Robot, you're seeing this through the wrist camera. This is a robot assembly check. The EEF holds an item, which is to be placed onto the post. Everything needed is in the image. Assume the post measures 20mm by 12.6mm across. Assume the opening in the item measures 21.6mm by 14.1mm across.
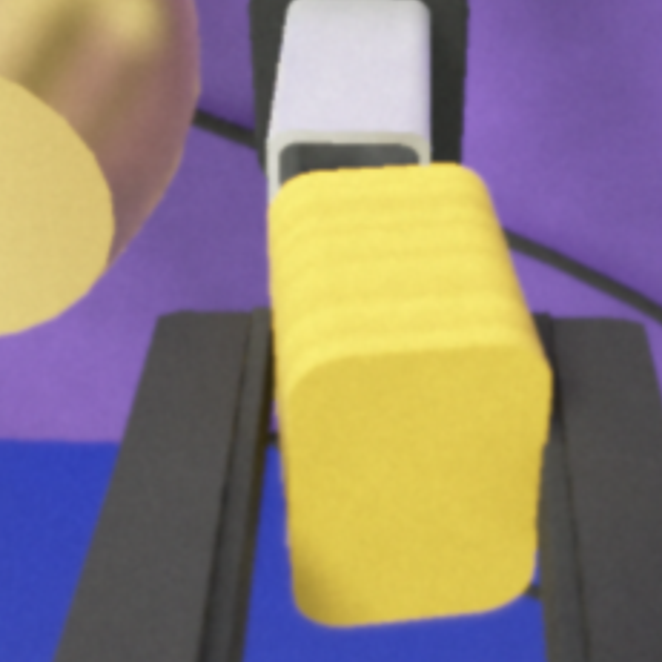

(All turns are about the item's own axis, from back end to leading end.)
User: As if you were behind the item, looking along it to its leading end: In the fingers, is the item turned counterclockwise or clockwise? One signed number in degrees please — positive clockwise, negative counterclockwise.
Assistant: 0

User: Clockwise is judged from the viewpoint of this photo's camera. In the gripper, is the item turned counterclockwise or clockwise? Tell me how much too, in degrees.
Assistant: 0 degrees
